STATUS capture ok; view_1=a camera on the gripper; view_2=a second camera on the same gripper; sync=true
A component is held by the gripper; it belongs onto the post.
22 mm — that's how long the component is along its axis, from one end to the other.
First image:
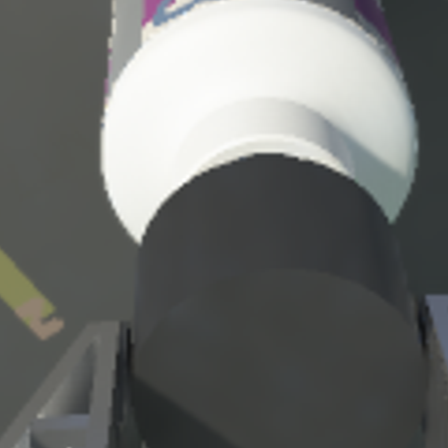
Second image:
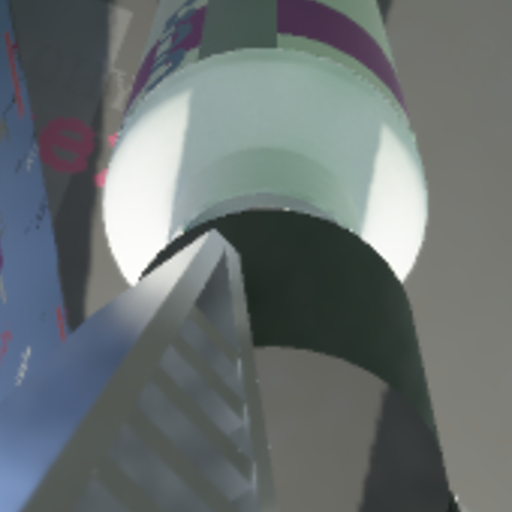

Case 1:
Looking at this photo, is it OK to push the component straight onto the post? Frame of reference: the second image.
Yes. It's lined up and straight, so guide it straight on.
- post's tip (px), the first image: (266, 223)
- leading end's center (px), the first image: (267, 272)
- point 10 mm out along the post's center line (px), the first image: (271, 270)
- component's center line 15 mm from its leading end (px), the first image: (275, 354)
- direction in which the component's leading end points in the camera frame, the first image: [-0.03, -0.59, 0.80]
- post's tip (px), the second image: (264, 282)
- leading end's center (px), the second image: (268, 338)
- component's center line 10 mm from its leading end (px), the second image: (268, 405)
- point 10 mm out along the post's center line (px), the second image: (263, 338)
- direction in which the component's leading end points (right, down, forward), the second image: [0.00, -0.31, 0.95]
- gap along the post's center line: 9.8 mm
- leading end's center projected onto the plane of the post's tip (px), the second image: (269, 283)
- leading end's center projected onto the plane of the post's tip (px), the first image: (262, 226)
